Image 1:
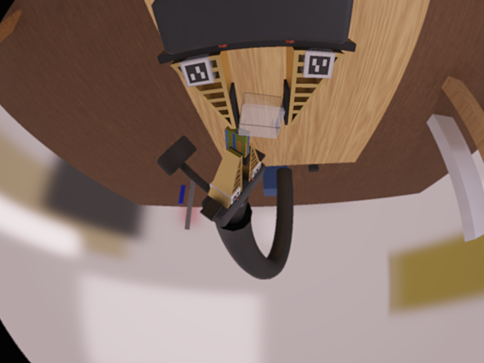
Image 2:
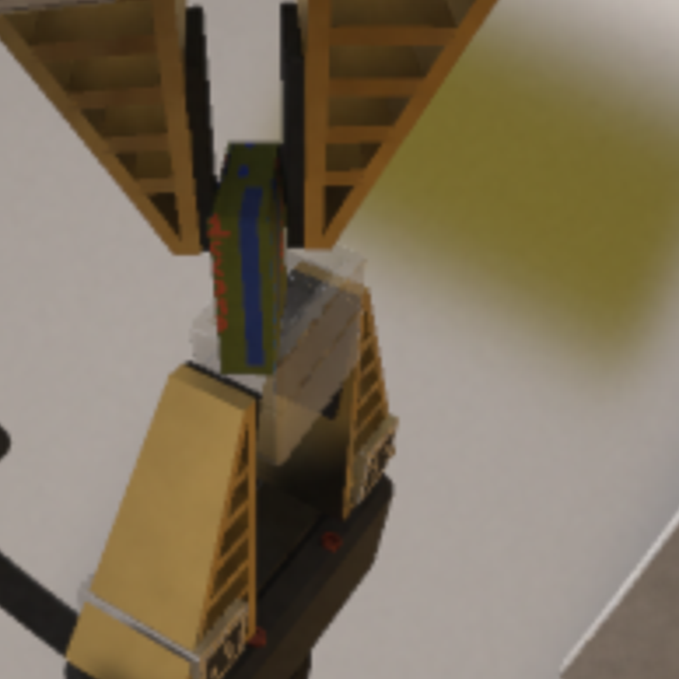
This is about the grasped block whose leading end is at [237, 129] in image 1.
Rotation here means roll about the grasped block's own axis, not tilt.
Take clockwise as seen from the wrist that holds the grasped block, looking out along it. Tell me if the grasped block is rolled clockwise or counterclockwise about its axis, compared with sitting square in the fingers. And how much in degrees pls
Clockwise, 7°

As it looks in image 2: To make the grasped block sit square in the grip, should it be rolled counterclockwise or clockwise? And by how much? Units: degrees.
Counterclockwise, 7°

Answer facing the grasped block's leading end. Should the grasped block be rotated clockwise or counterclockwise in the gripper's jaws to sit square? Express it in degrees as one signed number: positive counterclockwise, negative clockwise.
-7
